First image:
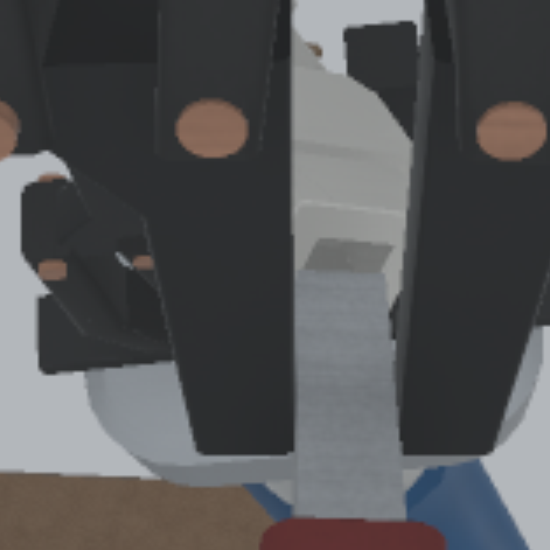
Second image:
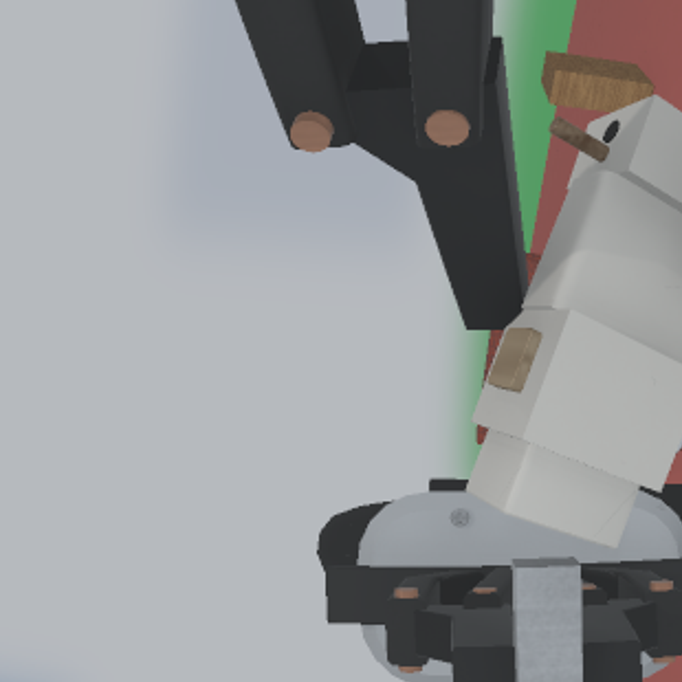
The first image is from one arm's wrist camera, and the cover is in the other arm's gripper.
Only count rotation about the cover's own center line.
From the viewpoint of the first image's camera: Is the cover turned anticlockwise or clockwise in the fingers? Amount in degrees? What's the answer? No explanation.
Clockwise, 32°
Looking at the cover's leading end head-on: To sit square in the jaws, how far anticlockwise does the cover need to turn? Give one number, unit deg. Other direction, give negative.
+32
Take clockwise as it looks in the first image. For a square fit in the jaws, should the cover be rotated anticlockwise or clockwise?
Anticlockwise
